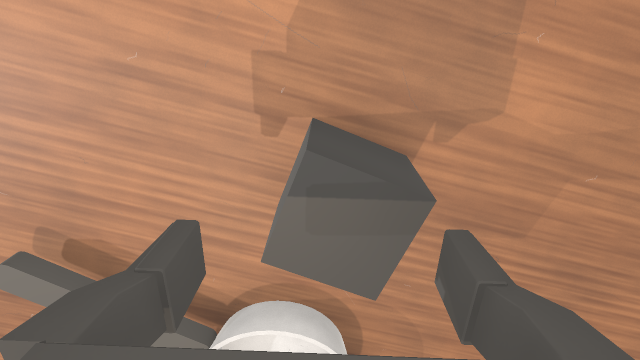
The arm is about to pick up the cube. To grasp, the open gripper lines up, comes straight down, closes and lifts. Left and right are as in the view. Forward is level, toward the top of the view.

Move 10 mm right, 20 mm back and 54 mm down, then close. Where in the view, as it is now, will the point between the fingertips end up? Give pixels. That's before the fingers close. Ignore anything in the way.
(341, 224)

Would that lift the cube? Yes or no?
Yes

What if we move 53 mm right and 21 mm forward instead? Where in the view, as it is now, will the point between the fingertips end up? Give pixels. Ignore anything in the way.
(474, 203)

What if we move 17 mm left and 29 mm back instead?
(278, 311)

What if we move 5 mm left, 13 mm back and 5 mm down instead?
(308, 272)

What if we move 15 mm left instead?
(281, 252)
